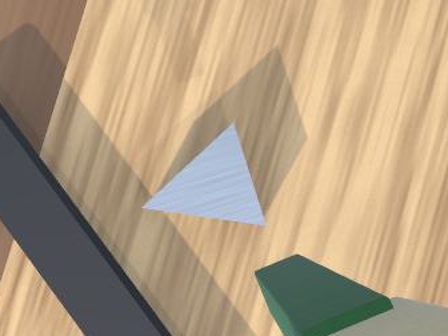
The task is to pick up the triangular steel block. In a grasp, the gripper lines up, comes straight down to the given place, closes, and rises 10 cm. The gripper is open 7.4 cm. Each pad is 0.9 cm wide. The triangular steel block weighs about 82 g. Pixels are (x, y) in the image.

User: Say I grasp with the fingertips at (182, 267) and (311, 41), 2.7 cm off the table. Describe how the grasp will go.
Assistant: The fingers miss it, and close on air.
